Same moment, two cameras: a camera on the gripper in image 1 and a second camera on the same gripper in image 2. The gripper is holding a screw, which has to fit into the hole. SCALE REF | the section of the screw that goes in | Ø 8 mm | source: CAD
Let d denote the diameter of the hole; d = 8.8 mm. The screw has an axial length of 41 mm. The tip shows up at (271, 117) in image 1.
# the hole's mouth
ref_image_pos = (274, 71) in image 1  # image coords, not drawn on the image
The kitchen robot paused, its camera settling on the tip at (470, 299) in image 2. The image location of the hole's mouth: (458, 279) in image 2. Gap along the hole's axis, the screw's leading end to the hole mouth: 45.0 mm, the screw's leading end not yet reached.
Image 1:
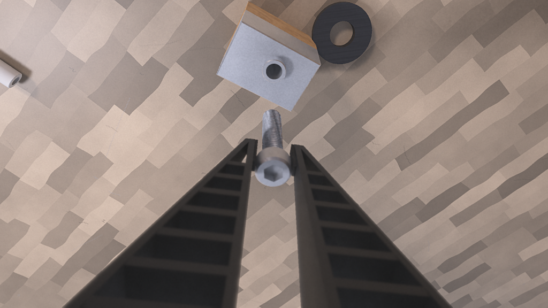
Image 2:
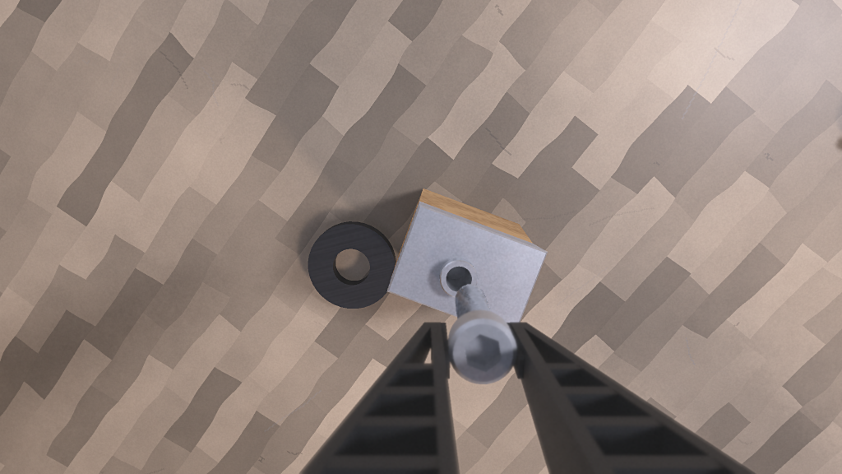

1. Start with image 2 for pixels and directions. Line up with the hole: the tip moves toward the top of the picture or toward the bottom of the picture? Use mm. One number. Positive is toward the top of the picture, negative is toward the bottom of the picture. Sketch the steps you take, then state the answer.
Tip at (470, 299), hole at (458, 279)
Gap along the axis ≈ 45.0 mm
Pushed straight in, it lands at (458, 269)
Its miss has a component of 9.3 px toward the top of the picture
Scale that way ≈ 2.92 px/mm
Offset = 9.3 / 2.92 = 3.2 mm
Final answer: -3.2
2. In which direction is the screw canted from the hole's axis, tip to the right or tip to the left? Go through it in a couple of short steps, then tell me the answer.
Tip at (470, 299)
30 mm back along its center line: (478, 334)
If it were straight, that would be at (483, 331)
The difference has a component of 5.2 px to the left
At about 4.99 px/mm, that's 5.2 / 4.99 = 1.0 mm
Its rear end leans asin(1.0 / 30) = 2° that way, so its tip points to the right
Final answer: right
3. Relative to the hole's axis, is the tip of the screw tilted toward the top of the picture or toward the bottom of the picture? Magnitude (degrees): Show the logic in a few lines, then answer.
Tip at (470, 299)
30 mm back along its center line: (478, 334)
If it were straight, that would be at (483, 331)
The difference has a component of 2.9 px toward the bottom of the picture
At about 4.87 px/mm, that's 2.9 / 4.87 = 0.6 mm
Its rear end leans asin(0.6 / 30) = 1° that way, so its tip points toward the top of the picture
Final answer: up, 1°
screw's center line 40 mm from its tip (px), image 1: (273, 171)
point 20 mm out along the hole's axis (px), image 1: (273, 86)
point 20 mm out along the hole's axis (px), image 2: (463, 291)
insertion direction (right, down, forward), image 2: [0.00, -0.11, 0.99]
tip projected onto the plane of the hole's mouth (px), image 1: (273, 77)
